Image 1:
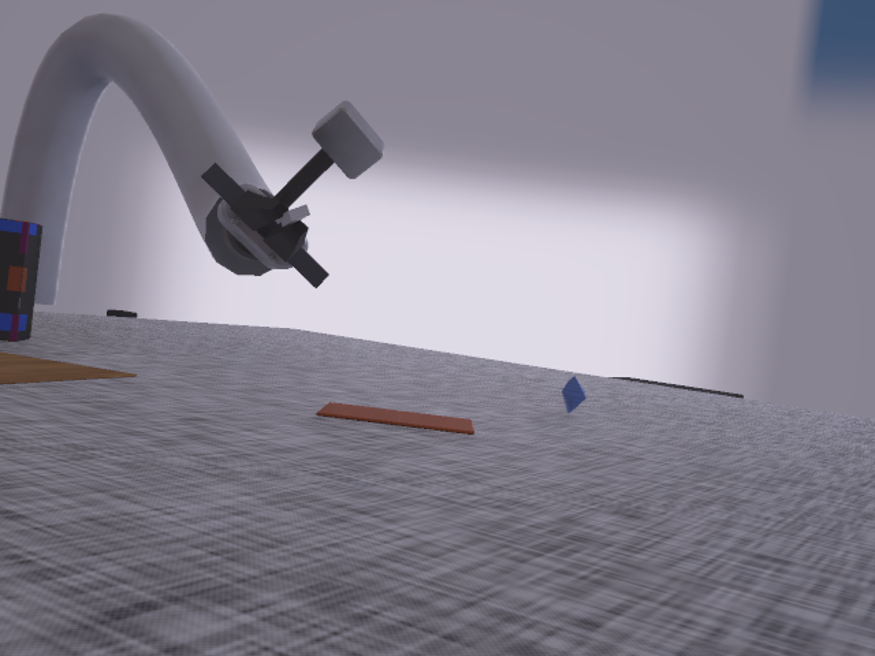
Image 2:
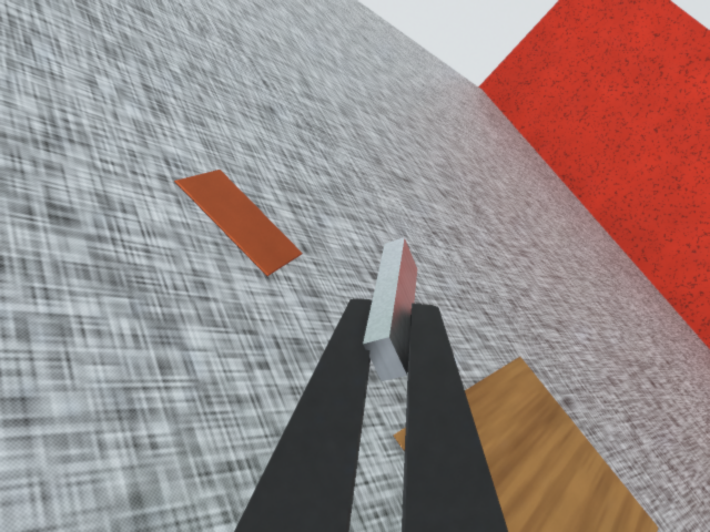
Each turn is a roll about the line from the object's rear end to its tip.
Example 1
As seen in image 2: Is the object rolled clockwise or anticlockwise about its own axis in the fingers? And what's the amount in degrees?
25° anticlockwise

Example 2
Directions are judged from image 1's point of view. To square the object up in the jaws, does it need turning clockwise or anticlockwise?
anticlockwise

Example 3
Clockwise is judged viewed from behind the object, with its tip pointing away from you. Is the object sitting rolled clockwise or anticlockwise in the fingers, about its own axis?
anticlockwise

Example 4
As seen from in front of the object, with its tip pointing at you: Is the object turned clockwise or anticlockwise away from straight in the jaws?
clockwise
